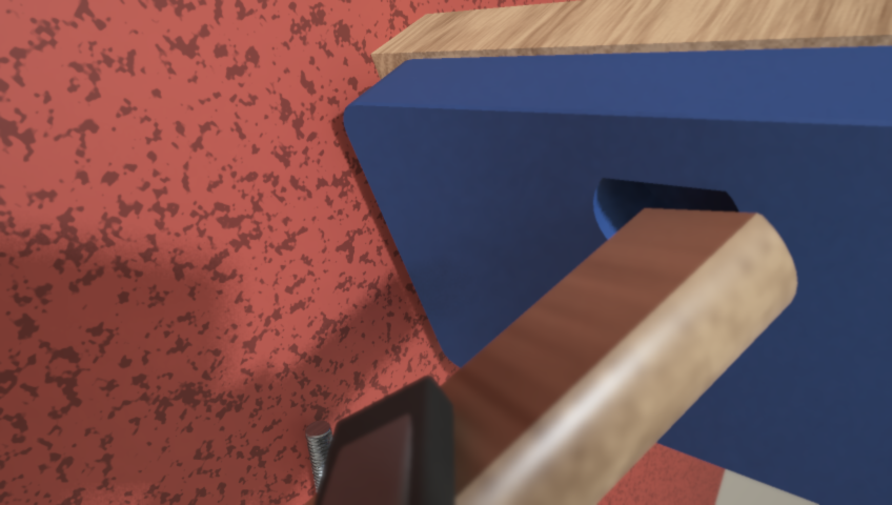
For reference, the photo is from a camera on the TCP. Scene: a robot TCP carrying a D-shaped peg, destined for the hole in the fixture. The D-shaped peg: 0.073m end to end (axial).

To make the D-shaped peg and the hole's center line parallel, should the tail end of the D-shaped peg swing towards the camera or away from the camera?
Towards
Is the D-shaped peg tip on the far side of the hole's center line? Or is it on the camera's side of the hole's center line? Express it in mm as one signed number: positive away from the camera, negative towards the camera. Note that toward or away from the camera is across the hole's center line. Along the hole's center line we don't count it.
-10.2
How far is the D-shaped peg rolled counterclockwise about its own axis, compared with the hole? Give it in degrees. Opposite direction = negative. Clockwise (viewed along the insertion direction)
22
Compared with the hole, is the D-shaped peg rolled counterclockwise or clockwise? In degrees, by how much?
22° counterclockwise
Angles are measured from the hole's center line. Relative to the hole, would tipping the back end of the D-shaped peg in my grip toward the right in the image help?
Yes
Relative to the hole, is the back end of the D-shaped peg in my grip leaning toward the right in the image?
No
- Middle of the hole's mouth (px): (662, 220)
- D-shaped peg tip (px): (717, 244)
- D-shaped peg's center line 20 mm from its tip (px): (607, 348)
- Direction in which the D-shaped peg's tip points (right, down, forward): [0.76, -0.60, 0.26]
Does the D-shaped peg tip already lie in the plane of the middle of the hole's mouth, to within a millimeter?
No
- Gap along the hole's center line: 10.9 mm
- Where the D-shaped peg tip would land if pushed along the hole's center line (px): (741, 193)
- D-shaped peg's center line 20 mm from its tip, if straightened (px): (661, 363)
